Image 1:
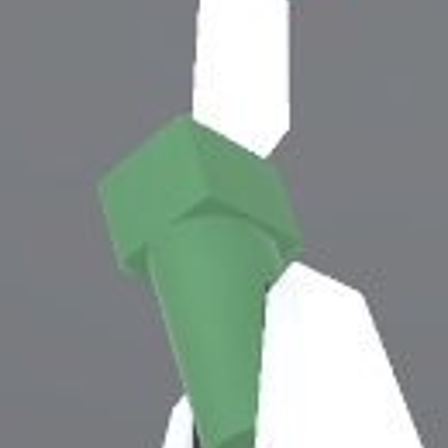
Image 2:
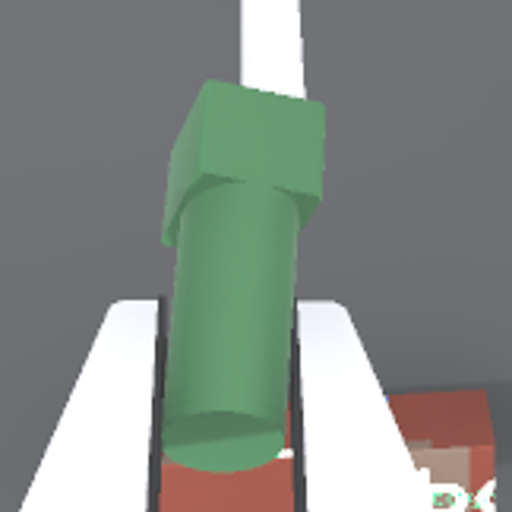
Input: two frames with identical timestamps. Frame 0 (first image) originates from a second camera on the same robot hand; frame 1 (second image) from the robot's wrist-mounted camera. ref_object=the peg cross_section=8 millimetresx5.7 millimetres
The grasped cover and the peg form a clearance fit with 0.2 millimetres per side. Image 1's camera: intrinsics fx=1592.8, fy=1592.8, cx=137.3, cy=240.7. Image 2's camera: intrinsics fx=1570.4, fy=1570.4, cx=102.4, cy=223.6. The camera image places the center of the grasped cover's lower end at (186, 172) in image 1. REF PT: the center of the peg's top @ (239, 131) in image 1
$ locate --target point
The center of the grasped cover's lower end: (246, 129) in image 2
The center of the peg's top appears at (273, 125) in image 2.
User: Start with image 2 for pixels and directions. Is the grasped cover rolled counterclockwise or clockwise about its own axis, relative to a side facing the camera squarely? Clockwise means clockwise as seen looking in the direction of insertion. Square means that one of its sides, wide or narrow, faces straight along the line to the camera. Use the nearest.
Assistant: clockwise
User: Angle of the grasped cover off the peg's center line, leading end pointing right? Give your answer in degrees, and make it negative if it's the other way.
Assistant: 5
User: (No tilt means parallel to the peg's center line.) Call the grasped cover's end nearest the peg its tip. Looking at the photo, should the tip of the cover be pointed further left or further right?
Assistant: It should be pointed further left.
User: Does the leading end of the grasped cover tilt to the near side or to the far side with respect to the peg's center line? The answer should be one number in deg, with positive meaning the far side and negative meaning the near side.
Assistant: -21
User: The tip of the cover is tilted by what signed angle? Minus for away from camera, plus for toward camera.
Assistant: +21°
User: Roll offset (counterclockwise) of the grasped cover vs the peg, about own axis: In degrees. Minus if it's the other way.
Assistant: -16
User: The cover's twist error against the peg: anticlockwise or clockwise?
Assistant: The twist error is clockwise.
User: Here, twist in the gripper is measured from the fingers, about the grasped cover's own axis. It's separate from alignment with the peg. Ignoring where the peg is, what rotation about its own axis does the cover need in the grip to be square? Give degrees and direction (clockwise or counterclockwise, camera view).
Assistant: 16° counterclockwise
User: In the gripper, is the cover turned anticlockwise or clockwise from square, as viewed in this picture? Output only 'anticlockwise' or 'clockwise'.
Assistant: clockwise
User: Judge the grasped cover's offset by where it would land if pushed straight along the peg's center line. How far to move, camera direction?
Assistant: 4.0 mm away from the camera.
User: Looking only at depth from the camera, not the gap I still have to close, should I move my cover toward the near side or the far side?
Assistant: Toward the far side.
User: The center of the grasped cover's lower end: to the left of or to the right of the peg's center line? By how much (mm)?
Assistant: left, 2.5 mm
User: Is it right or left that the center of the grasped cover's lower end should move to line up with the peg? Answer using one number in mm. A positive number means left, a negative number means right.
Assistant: -2.5
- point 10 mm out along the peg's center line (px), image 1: (238, 196)
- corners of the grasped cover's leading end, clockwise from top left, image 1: (92, 181), (181, 109), (277, 163), (190, 229)
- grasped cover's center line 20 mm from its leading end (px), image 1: (243, 352)
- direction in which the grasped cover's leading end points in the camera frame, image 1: [-0.22, -0.78, 0.59]
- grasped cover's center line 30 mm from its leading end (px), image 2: (221, 438)
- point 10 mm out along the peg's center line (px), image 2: (275, 189)
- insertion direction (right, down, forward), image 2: [0.06, -0.63, 0.78]
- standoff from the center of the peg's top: 6.2 mm
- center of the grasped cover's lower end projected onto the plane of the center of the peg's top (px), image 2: (245, 90)
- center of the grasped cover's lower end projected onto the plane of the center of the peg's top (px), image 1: (188, 133)
